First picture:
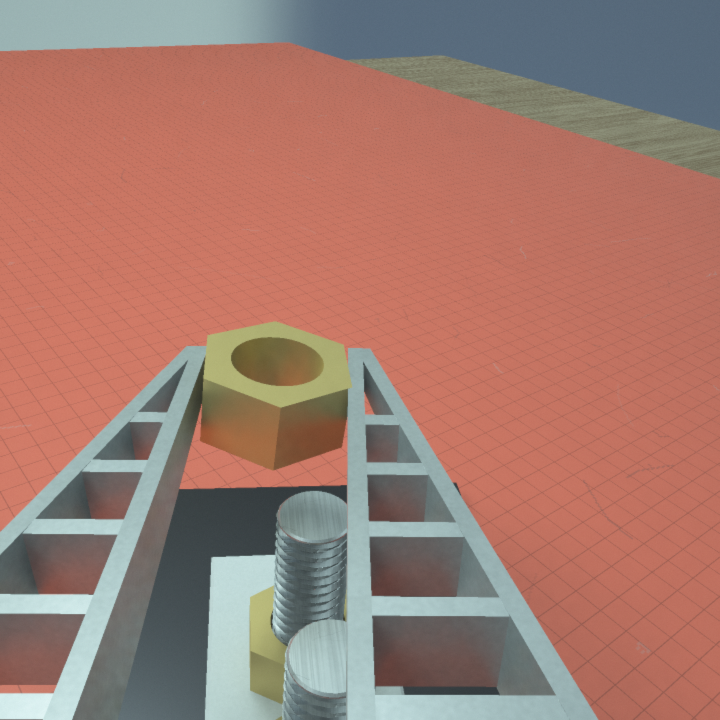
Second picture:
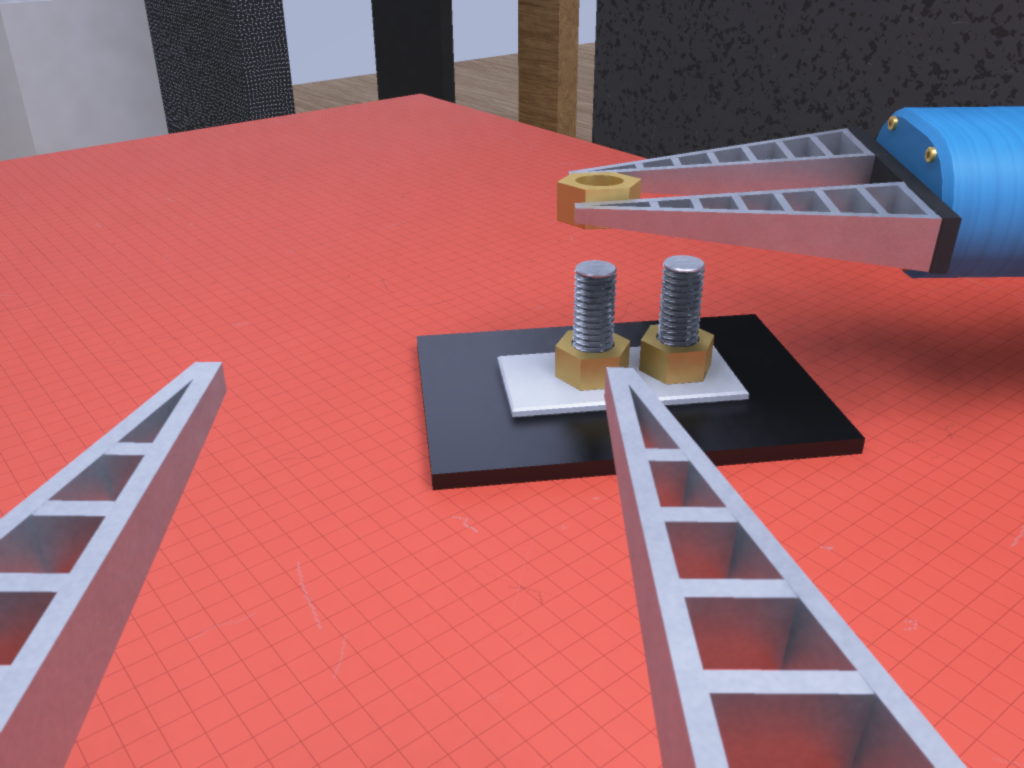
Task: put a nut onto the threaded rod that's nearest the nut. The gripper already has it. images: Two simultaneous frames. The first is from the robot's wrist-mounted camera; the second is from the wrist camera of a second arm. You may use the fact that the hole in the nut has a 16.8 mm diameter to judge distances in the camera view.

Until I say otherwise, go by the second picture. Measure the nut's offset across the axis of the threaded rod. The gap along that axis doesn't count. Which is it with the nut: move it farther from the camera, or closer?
Move it farther from the camera, 10 mm.
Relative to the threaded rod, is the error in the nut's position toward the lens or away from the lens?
Toward the lens
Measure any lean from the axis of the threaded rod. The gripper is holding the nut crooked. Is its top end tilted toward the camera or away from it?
away
